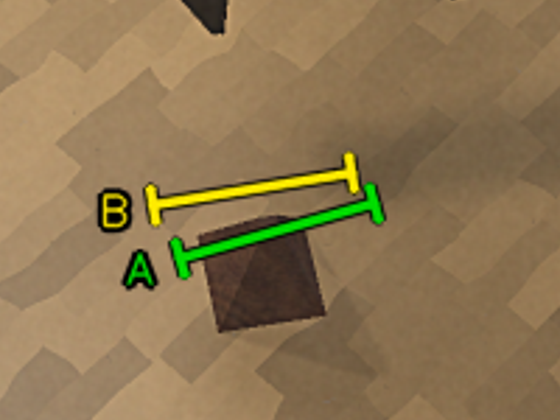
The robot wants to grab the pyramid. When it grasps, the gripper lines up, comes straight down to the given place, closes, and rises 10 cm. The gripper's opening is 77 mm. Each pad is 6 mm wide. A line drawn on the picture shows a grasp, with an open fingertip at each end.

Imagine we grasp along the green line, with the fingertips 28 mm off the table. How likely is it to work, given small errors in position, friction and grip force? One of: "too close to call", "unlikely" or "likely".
likely
